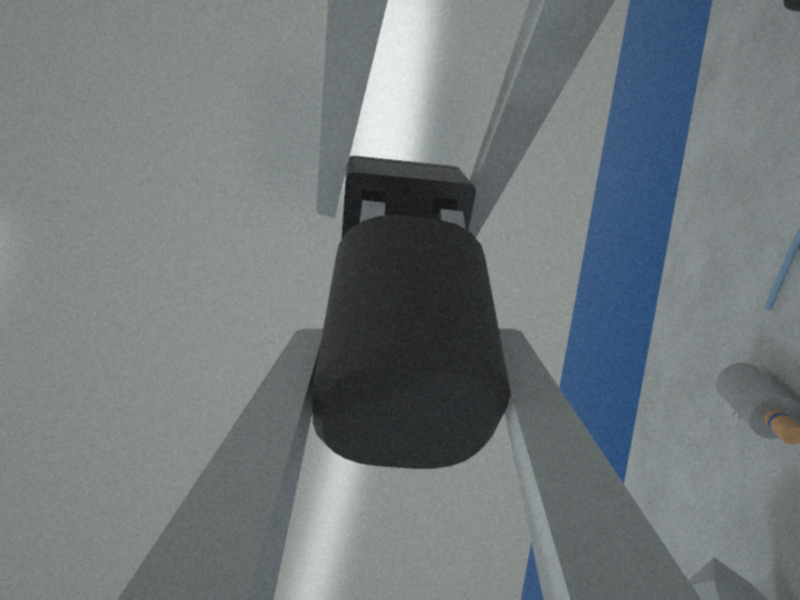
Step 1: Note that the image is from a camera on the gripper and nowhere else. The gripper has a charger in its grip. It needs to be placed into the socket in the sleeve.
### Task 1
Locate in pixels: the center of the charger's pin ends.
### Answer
[407, 238]
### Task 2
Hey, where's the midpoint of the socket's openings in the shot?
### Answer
[405, 232]
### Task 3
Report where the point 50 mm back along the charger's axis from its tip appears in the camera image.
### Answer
[407, 373]
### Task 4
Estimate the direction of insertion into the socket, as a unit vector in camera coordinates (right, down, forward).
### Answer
[-0.08, -0.49, 0.87]
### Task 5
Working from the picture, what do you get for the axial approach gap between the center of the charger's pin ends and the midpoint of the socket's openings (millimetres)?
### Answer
8 mm
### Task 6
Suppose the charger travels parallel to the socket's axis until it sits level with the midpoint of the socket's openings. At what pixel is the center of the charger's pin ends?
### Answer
[405, 228]
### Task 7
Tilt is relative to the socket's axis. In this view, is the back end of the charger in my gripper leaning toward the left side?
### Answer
Yes
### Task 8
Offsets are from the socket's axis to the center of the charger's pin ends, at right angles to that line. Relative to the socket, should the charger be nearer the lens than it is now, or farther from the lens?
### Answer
Farther
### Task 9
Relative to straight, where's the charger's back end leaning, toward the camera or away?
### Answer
It's leaning away from the camera.
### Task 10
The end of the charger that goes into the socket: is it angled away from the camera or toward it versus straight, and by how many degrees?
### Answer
Toward the camera, 13°
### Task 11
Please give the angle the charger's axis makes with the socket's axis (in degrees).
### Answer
16°
